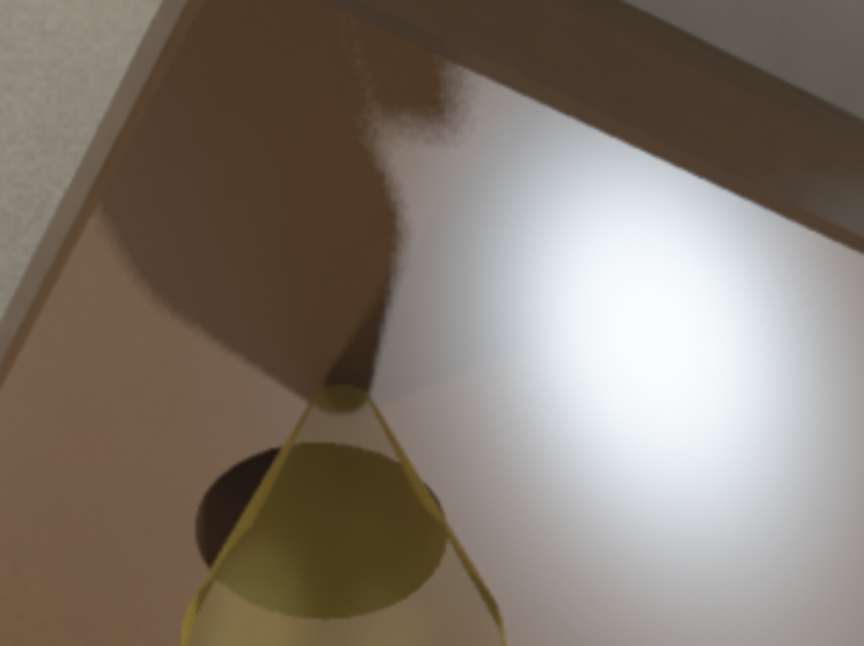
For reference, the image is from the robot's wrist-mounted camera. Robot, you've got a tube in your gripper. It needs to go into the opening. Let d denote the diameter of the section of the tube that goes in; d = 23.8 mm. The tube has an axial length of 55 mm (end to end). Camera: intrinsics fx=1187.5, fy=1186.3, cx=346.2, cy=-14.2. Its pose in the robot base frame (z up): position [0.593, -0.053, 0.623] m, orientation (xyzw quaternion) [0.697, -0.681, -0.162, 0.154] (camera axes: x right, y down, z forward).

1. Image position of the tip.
(341, 408)
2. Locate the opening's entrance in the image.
(321, 534)
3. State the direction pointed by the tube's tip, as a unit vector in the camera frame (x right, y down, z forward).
[-0.01, -0.49, 0.87]
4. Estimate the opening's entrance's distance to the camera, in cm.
12.7 cm
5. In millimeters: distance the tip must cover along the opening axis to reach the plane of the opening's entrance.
1.2 mm
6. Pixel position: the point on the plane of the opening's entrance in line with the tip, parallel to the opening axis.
(341, 398)
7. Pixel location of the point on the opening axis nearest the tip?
(320, 545)
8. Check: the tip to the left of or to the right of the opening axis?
Right
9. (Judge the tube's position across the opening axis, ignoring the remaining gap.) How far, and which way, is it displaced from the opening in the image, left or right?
1.5 mm right
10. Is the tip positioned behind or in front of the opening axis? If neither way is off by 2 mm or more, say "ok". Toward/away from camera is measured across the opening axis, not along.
In front
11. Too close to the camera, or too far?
Too close.
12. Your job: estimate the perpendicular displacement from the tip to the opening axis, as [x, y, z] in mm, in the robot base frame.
[-17.8, 1.7, 0.0]
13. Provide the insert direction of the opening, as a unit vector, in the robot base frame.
[0.00, 0.00, -1.00]
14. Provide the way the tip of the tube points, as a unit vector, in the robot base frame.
[0.06, 0.03, -1.00]
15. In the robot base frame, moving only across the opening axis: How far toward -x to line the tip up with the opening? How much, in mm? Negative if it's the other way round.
17.8
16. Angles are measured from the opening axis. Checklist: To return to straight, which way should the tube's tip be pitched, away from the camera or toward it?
The tip should be pitched 3° away from the camera.
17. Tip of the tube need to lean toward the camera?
No
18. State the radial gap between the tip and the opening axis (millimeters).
17.9 mm
